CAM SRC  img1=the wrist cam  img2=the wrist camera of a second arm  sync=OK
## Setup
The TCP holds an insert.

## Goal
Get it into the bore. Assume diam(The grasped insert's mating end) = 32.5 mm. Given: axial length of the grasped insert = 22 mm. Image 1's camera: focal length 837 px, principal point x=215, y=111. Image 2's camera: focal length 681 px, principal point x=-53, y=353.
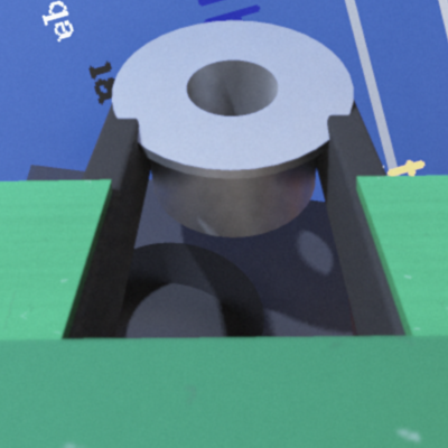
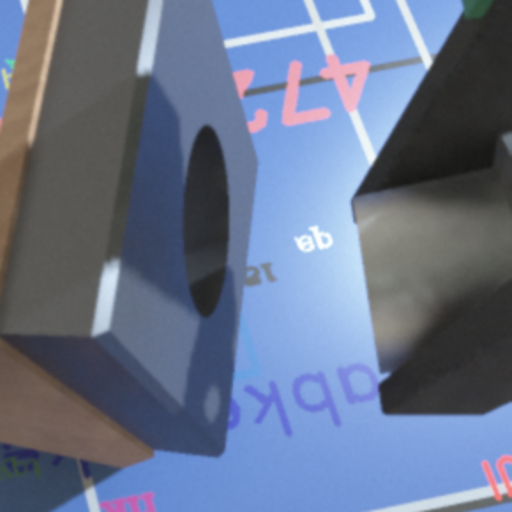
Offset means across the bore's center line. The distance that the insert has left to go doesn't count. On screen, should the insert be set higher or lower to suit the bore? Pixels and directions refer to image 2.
higher
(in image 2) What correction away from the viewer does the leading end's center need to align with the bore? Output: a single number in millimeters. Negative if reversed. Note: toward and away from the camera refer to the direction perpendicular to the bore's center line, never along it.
-9.1
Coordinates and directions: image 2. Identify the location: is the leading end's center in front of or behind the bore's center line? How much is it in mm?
behind, 9.1 mm
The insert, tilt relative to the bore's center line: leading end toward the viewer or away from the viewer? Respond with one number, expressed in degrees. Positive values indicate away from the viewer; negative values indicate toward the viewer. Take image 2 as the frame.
-3
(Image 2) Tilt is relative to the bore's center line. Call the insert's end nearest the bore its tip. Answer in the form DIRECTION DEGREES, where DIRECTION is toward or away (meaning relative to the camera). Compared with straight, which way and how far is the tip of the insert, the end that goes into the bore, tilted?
toward 3
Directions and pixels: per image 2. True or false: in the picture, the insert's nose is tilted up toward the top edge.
False
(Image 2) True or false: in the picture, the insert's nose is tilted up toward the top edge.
False
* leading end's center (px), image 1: x=233, y=176
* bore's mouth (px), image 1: x=177, y=308
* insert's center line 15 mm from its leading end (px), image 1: x=232, y=118
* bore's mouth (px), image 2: x=208, y=223
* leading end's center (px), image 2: x=366, y=286
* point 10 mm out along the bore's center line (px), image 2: x=266, y=219
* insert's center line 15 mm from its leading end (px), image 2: x=468, y=270
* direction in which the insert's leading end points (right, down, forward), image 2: [-0.84, 0.13, 0.54]
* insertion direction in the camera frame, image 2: [-0.83, -0.04, 0.56]
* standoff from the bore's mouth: 25.6 mm
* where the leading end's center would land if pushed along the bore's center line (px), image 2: x=218, y=287
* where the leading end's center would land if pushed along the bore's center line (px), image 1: x=215, y=262
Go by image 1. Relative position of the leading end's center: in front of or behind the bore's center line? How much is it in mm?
behind, 14.4 mm
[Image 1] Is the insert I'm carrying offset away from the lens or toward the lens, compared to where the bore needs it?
It's offset away from the lens.
